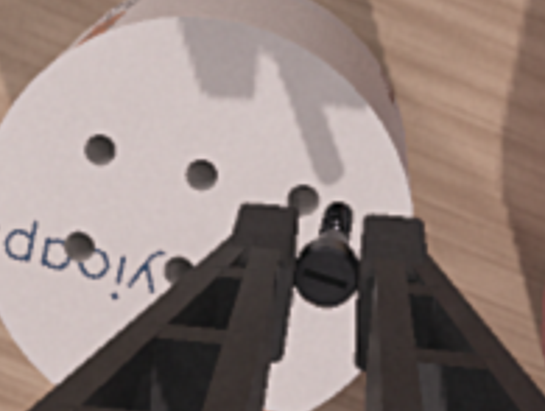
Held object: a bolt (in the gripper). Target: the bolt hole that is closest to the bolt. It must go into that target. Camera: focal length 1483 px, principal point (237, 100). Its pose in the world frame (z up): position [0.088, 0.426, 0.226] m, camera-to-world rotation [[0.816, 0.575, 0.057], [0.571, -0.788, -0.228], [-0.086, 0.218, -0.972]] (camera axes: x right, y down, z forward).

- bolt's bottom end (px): (338, 214)
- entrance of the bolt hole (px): (303, 200)
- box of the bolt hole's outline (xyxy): [286, 184, 319, 216]
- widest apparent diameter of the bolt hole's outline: 33 px
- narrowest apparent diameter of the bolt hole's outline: 32 px
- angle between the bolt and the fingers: 4 degrees
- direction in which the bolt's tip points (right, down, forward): [0.14, -0.26, 0.96]
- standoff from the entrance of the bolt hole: 4.3 mm
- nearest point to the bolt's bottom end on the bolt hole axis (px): (301, 209)
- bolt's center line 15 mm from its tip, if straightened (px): (336, 251)
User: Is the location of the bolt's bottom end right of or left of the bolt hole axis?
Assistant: right
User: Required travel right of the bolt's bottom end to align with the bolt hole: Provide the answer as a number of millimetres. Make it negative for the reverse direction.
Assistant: -4.8
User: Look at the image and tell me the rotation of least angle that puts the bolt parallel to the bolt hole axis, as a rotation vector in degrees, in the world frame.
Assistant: [-3, 1, 0]
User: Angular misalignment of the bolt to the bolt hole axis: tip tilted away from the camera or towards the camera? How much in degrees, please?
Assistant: 3 degrees towards
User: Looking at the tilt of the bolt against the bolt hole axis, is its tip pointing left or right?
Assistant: right
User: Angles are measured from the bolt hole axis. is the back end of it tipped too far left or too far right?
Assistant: left
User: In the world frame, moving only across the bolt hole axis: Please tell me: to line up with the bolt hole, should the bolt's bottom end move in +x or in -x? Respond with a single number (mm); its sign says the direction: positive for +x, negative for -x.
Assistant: -4.2
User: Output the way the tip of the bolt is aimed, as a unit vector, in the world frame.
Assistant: [0.02, 0.06, -1.00]
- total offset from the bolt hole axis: 4.8 mm
